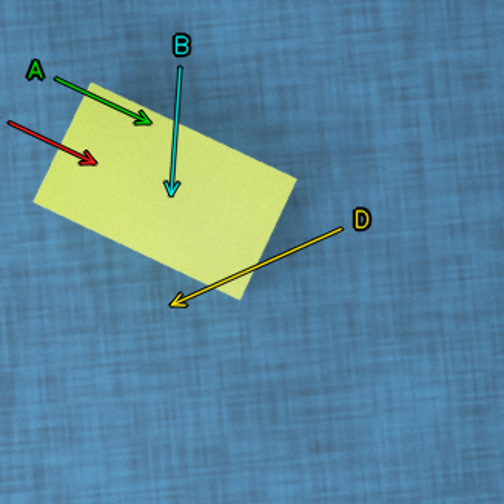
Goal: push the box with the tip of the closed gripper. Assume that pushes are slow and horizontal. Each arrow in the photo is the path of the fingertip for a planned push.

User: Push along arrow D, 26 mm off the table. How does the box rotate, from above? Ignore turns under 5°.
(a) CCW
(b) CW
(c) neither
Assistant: b
